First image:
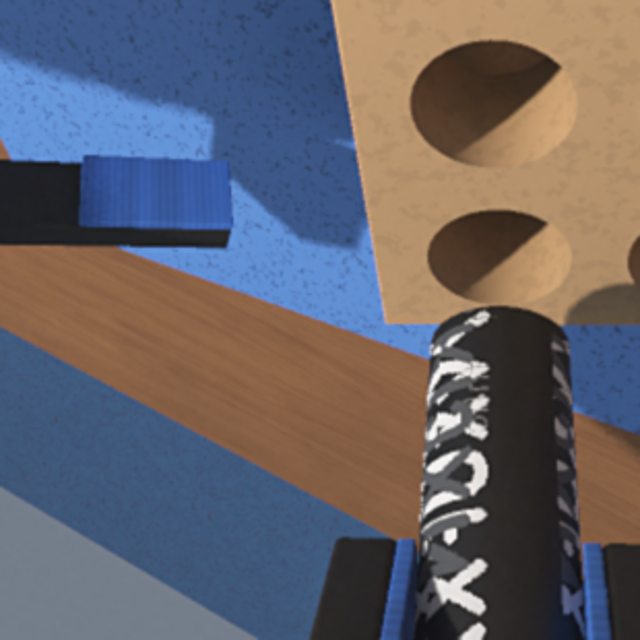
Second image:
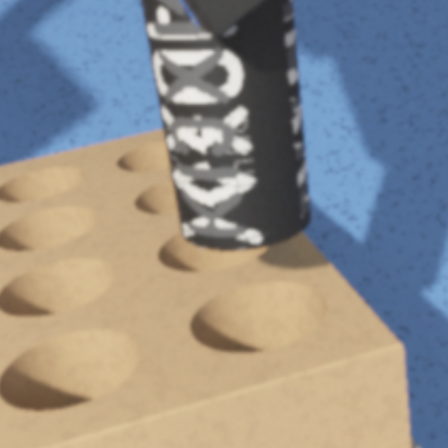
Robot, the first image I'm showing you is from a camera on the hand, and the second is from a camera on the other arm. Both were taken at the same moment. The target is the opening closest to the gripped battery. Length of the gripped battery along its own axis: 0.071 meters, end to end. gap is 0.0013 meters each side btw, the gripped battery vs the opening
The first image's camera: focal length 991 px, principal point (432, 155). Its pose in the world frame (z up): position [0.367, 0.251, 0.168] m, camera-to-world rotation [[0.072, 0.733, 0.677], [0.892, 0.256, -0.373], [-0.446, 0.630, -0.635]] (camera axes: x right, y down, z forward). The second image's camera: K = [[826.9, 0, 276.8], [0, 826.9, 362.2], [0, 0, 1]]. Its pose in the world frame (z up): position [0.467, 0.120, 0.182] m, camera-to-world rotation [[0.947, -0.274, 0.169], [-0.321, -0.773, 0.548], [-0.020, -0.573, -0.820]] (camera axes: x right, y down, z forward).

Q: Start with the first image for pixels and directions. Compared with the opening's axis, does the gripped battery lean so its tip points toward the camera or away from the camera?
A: toward
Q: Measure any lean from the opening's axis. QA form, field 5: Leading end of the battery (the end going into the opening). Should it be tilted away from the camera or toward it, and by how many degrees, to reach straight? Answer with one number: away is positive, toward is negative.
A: 2.7°
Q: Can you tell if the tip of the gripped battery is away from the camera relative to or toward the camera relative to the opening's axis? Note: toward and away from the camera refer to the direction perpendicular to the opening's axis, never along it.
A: away
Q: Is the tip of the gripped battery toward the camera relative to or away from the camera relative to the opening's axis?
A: away
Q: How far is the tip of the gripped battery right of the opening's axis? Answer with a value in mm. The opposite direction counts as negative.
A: 0.3
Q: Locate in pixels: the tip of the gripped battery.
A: (499, 344)
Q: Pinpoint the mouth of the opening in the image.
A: (499, 259)
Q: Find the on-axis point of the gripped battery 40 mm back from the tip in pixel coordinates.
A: (499, 617)
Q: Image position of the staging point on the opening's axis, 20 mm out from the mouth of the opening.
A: (497, 361)
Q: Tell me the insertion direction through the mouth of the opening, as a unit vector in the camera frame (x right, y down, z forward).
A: [0.06, -0.68, 0.73]
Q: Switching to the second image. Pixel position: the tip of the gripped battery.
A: (246, 225)
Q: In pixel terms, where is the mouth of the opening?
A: (258, 315)
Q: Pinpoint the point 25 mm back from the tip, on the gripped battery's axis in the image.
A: (225, 64)
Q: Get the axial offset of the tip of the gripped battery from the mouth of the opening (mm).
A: 16.3 mm
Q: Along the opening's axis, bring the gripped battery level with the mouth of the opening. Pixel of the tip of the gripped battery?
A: (262, 313)
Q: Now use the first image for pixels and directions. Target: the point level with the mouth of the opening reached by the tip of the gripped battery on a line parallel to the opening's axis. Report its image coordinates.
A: (501, 262)
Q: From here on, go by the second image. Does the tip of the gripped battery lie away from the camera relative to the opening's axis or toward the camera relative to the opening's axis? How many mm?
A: away, 0.4 mm
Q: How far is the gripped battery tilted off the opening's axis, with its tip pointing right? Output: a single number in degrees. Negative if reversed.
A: -2.5
